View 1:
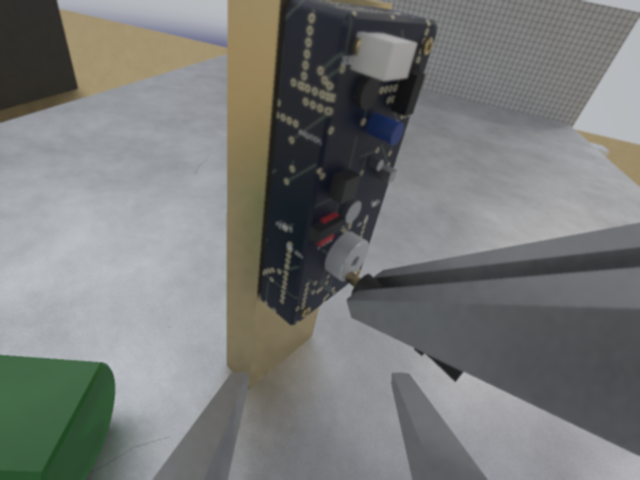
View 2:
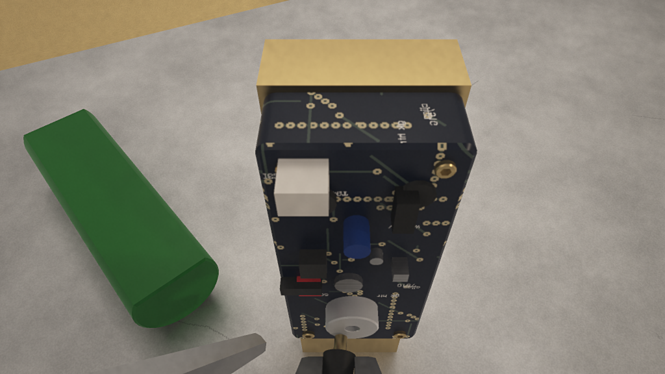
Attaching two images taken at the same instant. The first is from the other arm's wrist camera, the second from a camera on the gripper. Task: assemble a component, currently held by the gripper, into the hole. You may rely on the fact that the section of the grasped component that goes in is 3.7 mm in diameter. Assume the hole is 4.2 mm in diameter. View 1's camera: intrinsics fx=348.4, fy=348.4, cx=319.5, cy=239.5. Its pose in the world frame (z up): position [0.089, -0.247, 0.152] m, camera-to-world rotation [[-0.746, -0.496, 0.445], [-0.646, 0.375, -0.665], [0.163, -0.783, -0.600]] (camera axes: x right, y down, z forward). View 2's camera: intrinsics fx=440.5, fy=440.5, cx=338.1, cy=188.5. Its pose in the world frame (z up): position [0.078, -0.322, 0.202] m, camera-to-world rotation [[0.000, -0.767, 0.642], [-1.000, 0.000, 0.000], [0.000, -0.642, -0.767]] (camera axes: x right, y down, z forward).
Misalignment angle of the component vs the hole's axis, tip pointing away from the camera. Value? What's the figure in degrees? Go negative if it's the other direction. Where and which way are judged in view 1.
4

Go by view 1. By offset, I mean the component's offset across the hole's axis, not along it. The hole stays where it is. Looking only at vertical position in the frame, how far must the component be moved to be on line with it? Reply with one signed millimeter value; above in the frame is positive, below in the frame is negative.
+4.9 mm

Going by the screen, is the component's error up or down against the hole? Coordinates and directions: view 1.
The error is down on the screen.

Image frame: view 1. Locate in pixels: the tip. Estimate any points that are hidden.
[348, 275]

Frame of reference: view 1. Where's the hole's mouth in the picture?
[355, 261]

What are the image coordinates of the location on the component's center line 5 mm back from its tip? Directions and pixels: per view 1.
[360, 285]

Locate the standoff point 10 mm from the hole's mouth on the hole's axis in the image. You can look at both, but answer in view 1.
[381, 278]

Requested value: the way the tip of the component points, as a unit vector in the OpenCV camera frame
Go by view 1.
[-0.69, -0.52, 0.51]

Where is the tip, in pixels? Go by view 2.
[341, 336]

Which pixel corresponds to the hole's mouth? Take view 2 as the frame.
[352, 328]

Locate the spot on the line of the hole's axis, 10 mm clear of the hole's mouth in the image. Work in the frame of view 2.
[352, 365]

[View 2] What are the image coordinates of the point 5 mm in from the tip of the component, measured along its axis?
[339, 353]

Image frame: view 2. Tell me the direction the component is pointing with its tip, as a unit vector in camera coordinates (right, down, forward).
[0.09, -0.76, 0.64]

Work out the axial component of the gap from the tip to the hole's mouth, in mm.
0.7 mm

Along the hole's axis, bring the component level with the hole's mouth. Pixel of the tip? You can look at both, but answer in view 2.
[341, 334]

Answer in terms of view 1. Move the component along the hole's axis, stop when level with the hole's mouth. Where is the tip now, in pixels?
[347, 274]
